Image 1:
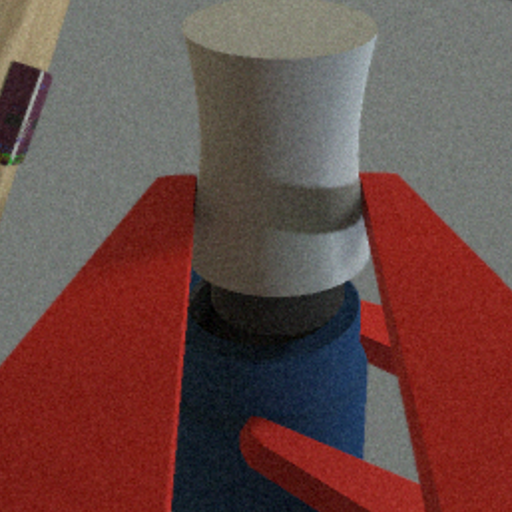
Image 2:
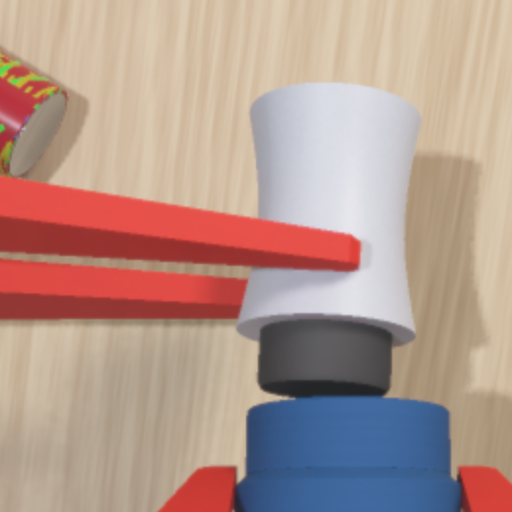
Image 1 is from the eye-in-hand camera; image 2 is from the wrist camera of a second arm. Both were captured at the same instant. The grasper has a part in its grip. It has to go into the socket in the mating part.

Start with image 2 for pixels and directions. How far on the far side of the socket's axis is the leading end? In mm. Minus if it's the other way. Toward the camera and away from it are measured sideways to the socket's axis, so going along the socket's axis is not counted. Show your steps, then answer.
Image 2: leading end at (323, 390), socket at (348, 411)
Image 1: leading end at (277, 299), socket at (262, 300)
Let g be the gap along the axis, d the offset away from image 2's camera, and s the offset to the right in image 2
s ≈ -3.8 mm
In image 2 it looks 3.1 mm out along the axis: 0.99 g - 0.14 d = 3.1
In image 1 it looks 2.4 mm across the axis (right is positive): -1.0 d = 2.4
Solving: g = 2.8 mm, d = -2.4 mm
Final answer: -2.4
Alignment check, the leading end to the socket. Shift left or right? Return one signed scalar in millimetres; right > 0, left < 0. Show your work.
Leading end at (323, 390), socket at (348, 411)
Gap along the axis ≈ 2.8 mm
Pushed straight in, it lands at (323, 408)
Its miss has a component of 25.1 px left
Scale that way ≈ 6.56 px/mm
Offset = 25.1 / 6.56 = 3.8 mm
Final answer: +3.8
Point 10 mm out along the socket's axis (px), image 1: (263, 245)
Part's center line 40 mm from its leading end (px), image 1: (280, 53)
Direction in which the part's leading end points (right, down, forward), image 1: [-0.03, 0.95, 0.31]
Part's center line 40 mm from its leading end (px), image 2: (334, 143)
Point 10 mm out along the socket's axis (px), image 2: (349, 347)
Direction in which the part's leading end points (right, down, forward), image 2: [-0.03, 0.97, -0.22]
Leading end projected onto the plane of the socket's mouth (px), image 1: (277, 314)
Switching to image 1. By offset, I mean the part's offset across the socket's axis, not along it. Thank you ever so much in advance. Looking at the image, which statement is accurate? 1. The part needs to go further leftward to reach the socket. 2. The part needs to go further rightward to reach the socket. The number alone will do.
1
